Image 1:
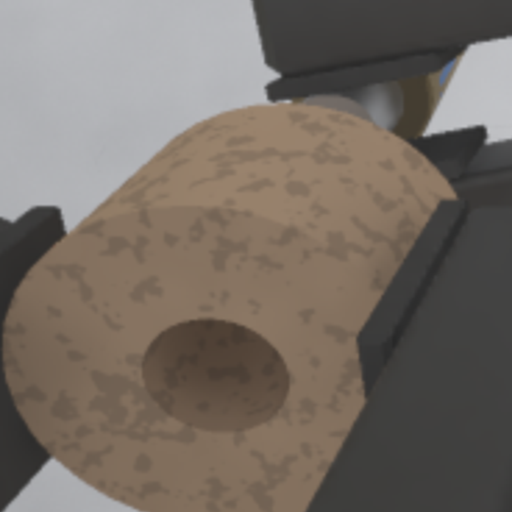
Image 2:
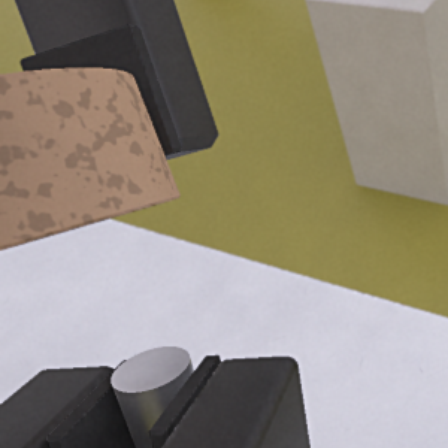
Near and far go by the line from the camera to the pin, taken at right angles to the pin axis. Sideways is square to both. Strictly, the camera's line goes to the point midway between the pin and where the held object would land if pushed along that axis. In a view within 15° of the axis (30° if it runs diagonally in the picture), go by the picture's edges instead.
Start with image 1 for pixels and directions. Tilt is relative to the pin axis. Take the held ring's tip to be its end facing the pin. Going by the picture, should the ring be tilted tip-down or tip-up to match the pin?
tip-down
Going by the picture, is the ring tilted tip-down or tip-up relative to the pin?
tip-up
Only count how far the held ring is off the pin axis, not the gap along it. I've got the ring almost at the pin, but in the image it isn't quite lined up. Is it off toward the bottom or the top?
bottom
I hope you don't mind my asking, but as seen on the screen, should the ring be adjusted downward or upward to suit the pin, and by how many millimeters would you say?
Upward, 5.8 mm
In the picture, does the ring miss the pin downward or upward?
It misses downward in the picture.
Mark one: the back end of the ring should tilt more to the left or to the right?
right
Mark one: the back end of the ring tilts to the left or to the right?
left
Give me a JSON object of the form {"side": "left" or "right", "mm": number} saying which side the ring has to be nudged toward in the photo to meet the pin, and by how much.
{"side": "left", "mm": 1.9}
